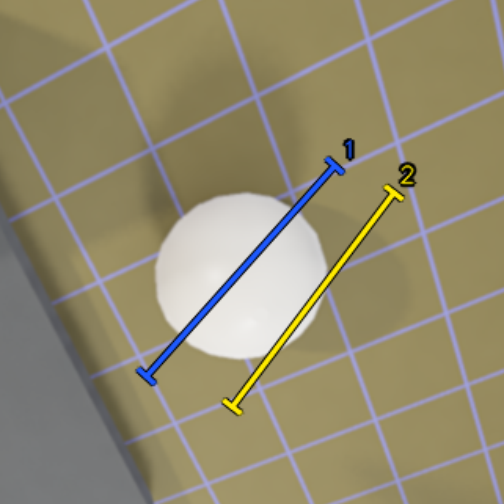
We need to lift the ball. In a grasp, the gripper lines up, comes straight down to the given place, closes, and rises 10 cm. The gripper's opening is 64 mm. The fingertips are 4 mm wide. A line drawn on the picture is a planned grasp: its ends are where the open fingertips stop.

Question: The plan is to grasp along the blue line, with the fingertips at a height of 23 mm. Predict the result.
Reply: It's held firmly, and lifts cleanly.
